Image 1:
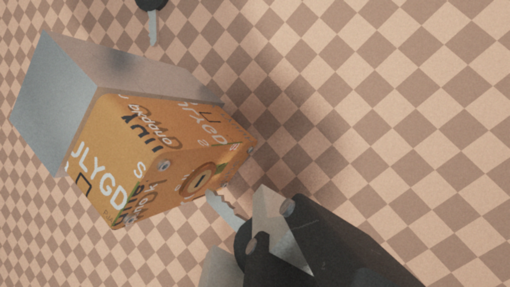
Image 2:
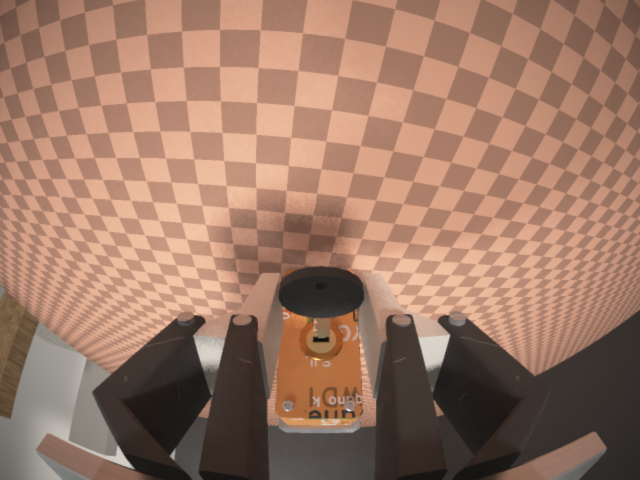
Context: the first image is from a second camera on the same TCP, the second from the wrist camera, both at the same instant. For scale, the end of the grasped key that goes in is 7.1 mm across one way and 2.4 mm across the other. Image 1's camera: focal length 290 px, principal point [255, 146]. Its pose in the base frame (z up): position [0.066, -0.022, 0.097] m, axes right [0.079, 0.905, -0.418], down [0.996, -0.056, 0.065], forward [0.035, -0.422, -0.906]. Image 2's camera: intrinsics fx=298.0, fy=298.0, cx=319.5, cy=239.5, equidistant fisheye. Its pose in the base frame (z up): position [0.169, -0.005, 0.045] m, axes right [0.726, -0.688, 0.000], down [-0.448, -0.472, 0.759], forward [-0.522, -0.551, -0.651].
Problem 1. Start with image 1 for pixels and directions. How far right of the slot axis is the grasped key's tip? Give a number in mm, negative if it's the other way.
0
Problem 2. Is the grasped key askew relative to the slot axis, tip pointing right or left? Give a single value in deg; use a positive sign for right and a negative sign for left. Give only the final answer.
0
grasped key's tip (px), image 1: [207, 189]
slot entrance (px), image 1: [199, 181]
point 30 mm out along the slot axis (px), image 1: [249, 232]
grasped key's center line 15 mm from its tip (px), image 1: [232, 215]
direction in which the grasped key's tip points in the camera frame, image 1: [-0.71, -0.64, 0.28]
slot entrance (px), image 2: [321, 339]
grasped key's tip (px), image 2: [321, 335]
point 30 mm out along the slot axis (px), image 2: [321, 308]
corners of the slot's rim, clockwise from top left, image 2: [312, 336], [329, 336], [329, 342], [312, 342]
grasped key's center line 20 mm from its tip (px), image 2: [321, 314]
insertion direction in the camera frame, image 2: [0.00, 0.65, 0.76]
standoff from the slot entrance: 5 mm
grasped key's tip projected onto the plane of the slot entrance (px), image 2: [321, 339]
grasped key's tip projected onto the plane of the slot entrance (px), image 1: [199, 181]
